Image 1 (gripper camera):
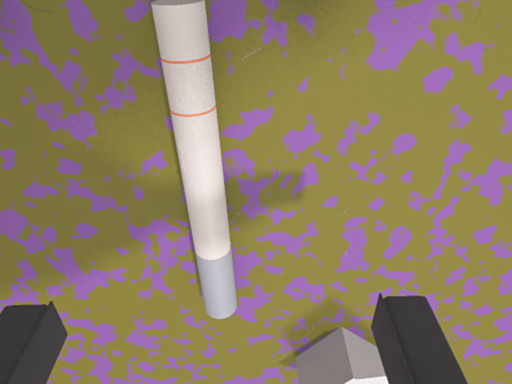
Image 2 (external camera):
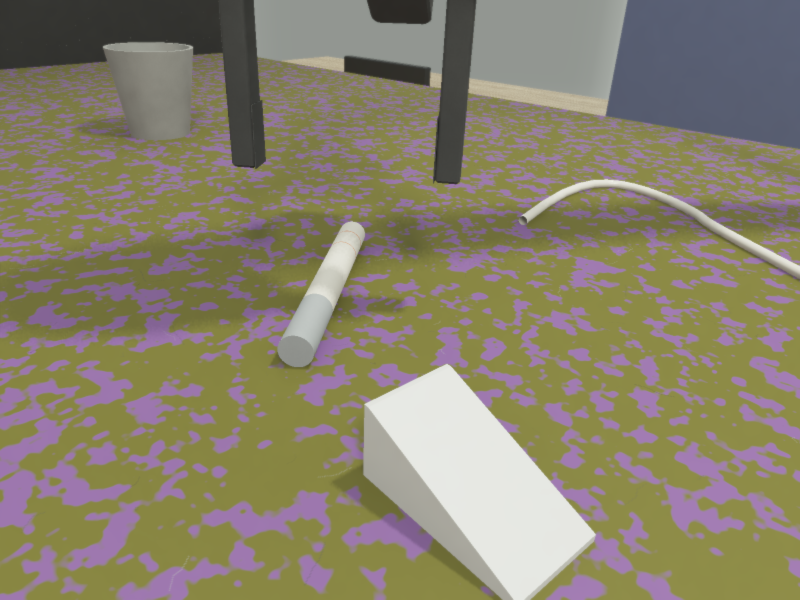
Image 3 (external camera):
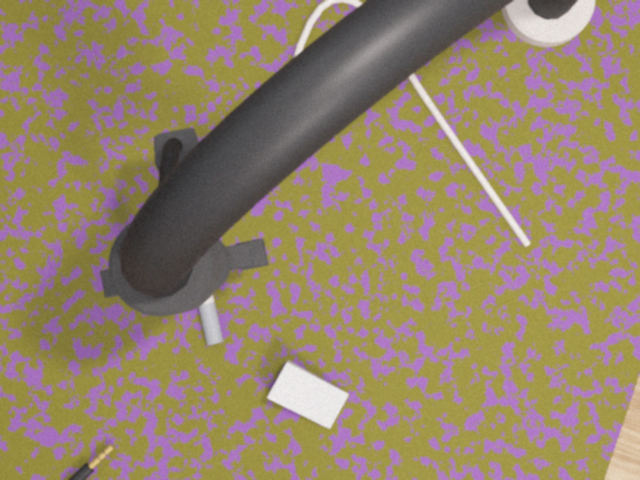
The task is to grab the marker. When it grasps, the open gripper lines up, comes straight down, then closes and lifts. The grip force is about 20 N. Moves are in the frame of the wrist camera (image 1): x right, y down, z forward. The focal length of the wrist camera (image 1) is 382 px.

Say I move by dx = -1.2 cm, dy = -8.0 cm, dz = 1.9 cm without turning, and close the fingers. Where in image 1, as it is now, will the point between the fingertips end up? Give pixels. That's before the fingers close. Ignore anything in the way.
[187, 47]

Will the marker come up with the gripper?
Yes

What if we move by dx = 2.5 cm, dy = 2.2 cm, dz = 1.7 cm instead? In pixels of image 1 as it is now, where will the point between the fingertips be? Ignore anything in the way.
[303, 365]

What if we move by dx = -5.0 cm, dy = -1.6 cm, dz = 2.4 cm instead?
[78, 245]
